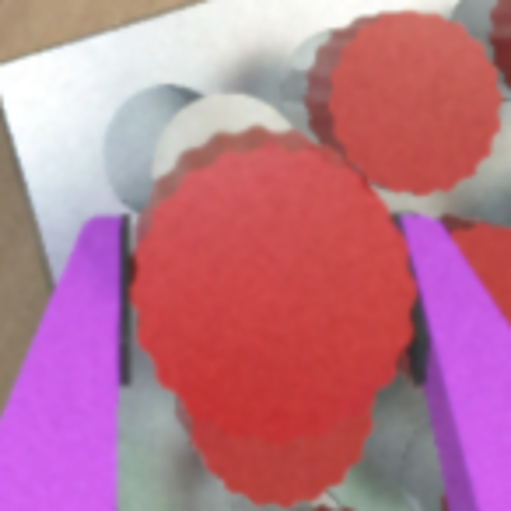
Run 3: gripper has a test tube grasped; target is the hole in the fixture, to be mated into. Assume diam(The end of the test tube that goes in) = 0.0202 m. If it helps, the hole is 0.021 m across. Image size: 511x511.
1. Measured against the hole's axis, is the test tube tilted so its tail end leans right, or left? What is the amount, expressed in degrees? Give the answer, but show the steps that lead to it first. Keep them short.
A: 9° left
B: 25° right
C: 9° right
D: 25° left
Tip at (228, 170)
50 mm back along its center line: (261, 259)
If it were straight, that would be at (338, 216)
The difference has a component of 76.2 px left
At about 9.95 px/mm, that's 76.2 / 9.95 = 7.7 mm
Its tail end leans asin(7.7 / 50) = 9° that way, so its tip points right
=> A

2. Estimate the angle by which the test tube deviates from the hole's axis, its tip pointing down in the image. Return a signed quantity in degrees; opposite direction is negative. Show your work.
Tip at (228, 170)
50 mm back along its center line: (261, 259)
If it were straight, that would be at (338, 216)
The difference has a component of 42.9 px down in the image
At about 10.81 px/mm, that's 42.9 / 10.81 = 4.0 mm
Its tail end leans asin(4.0 / 50) = 5° that way, so its tip points up in the image
=> -5

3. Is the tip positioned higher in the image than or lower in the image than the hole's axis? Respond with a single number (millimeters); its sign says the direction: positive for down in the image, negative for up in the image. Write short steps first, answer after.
Tip at (228, 170), hole at (167, 152)
Gap along the axis ≈ 37.4 mm
Pushed straight in, it lands at (178, 149)
Its miss has a component of 2.3 px up in the image
Scale that way ≈ 6.55 px/mm
Offset = 2.3 / 6.55 = 0.4 mm
=> -0.4

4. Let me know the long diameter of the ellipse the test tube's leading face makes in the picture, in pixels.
141 px

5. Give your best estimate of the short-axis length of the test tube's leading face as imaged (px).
136 px
